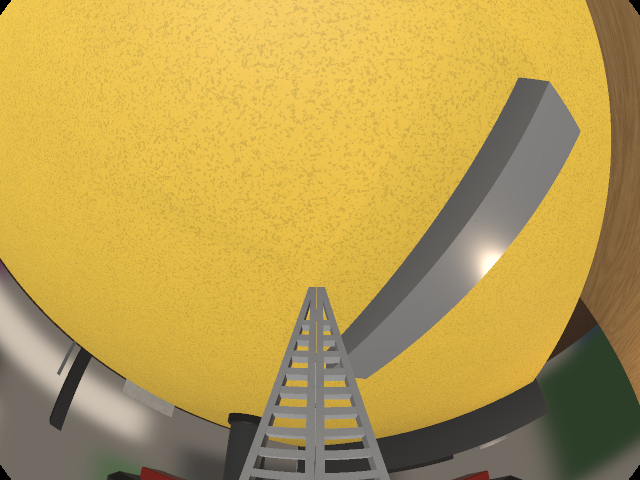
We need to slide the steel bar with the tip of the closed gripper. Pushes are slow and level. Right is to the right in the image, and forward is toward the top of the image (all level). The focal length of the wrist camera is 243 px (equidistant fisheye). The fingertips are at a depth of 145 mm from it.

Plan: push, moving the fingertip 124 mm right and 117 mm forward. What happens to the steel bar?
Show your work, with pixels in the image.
The push goes from (316, 289) to (546, 117).
In the image, it goes mostly right.
The center of mass is at (439, 275).
The push's line passes above the center of mass.
Pushing right, above the center of mass, turns it clockwise.
Answer: It slides, and turns clockwise by about 10° (seen from above).

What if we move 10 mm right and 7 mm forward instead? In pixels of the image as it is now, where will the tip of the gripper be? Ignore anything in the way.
(333, 281)
